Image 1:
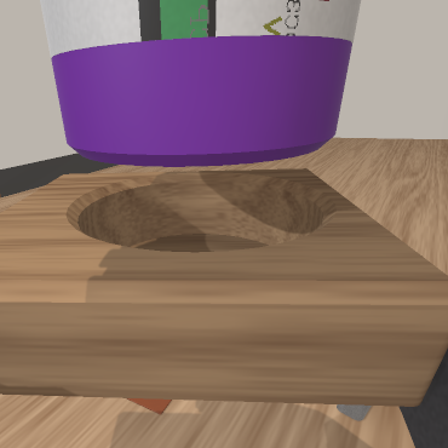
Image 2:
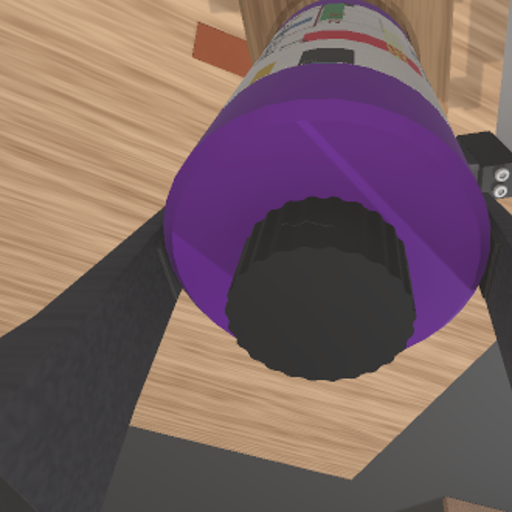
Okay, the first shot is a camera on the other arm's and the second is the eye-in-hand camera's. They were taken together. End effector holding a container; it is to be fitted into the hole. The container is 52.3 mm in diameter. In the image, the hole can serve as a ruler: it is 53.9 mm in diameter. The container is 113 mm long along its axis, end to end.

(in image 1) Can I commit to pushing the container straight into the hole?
Yes. It's lined up and straight, so slide it straight in.
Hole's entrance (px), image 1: (197, 199)
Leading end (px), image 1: (197, 143)
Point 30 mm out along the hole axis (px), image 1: (197, 34)
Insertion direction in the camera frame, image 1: [0.04, 0.86, 0.51]
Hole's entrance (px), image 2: (341, 73)
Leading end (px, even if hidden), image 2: (340, 82)
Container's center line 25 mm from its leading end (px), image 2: (338, 107)
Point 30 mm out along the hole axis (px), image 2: (339, 99)
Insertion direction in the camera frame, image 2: [0.04, -0.60, 0.80]
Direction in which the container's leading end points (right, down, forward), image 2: [0.04, -0.60, 0.80]
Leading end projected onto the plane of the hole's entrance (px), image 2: (341, 73)
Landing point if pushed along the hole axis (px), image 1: (197, 199)
